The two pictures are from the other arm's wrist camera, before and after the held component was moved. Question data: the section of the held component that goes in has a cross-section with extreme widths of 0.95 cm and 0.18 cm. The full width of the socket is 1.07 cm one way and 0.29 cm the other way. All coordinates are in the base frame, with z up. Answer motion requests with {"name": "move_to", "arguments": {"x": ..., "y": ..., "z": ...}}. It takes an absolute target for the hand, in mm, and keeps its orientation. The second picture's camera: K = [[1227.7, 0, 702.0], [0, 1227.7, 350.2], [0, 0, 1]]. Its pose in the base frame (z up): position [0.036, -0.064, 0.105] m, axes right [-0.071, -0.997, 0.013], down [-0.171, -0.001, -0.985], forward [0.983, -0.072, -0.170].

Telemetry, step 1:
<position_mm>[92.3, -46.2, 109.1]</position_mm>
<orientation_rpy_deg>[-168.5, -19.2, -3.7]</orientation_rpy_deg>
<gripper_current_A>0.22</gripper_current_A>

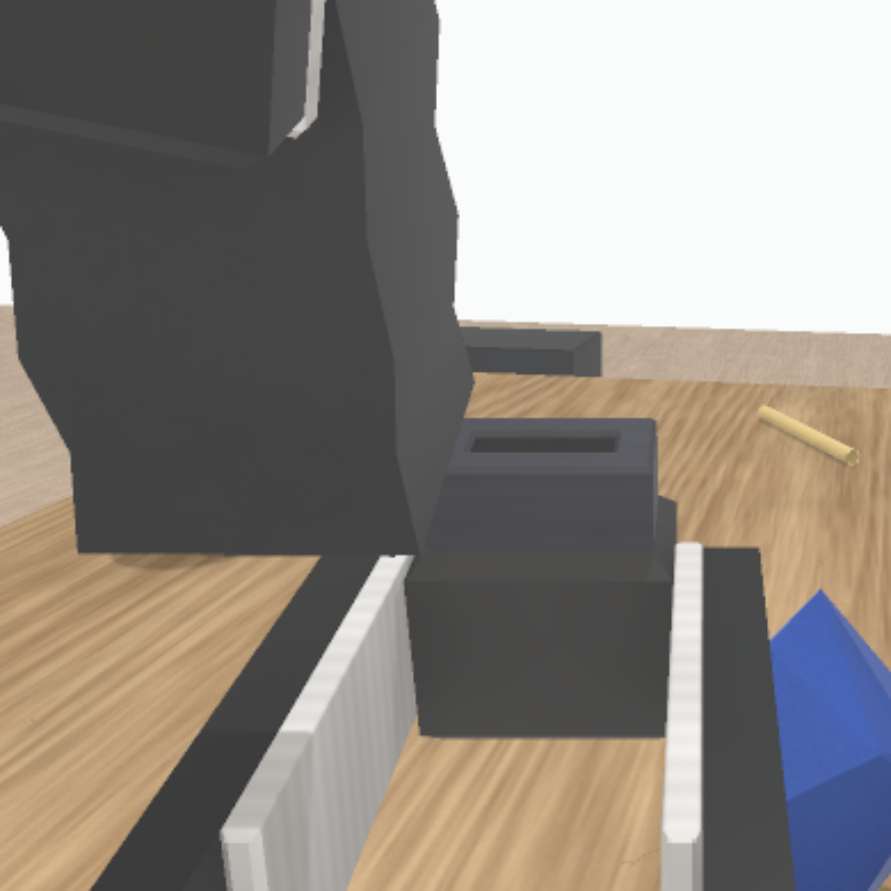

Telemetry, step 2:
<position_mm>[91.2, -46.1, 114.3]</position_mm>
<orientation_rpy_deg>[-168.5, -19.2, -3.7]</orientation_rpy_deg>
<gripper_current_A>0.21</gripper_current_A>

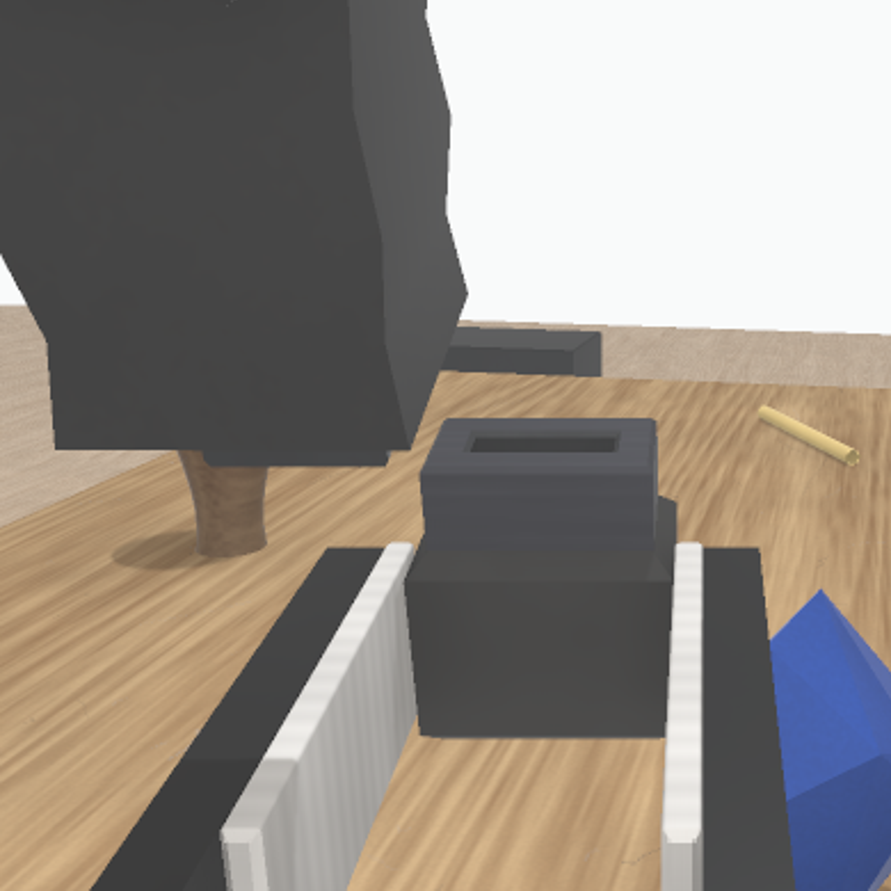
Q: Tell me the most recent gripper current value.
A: 0.21 A

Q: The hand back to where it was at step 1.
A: {"name": "move_to", "arguments": {"x": 92.3, "y": -46.2, "z": 109.1}}

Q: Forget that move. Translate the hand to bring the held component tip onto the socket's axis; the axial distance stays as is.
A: {"name": "move_to", "arguments": {"x": 115.1, "y": -56.8, "z": 119.6}}
